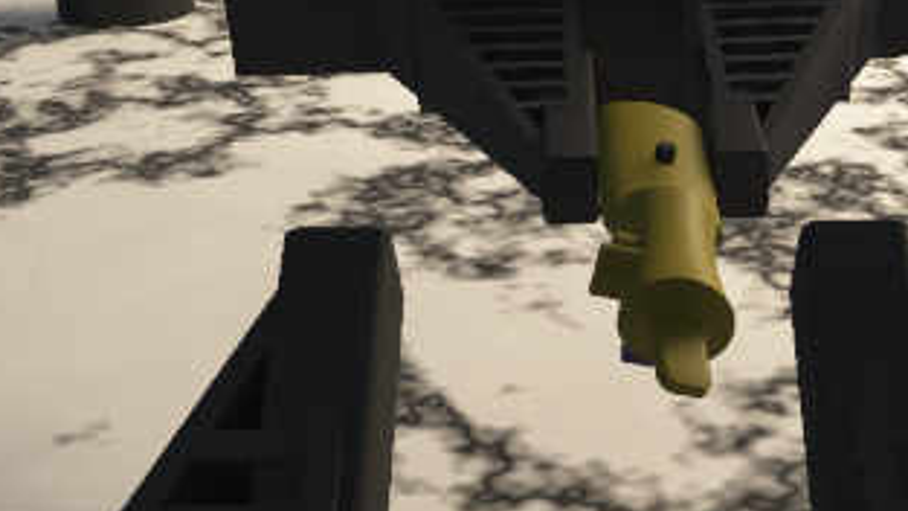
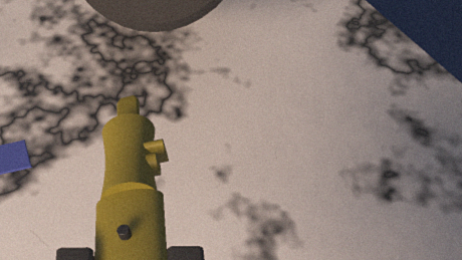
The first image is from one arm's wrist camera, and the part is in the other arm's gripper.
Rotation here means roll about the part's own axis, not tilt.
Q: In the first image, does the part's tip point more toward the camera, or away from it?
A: toward

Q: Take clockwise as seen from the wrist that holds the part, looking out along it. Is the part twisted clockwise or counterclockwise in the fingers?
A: counterclockwise

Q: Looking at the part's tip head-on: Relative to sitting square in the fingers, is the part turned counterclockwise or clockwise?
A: clockwise

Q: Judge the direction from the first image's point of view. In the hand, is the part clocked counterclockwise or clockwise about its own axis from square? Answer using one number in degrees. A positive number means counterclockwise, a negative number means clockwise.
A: -14.9

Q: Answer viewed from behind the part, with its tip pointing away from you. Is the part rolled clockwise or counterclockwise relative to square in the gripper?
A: counterclockwise
